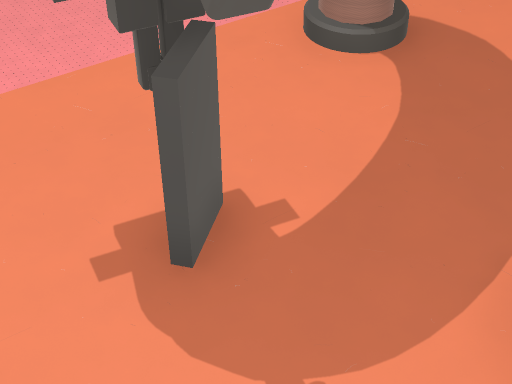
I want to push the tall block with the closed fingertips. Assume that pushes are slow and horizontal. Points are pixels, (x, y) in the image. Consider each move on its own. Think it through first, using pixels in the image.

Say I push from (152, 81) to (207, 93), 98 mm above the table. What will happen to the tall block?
Center of mass: (192, 148)
The push is 98 mm up, and the edge of the base is 8 mm past the center of mass.
Tipping takes table friction over about 0.1, and most tables have more.
Answer: It starts to tip over.

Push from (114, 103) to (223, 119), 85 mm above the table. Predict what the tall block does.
Center of mass: (192, 148)
The push is 85 mm up, and the edge of the base is 7 mm past the center of mass.
Tipping takes table friction over about 0.1, and most tables have more.
Answer: It starts to tip over.
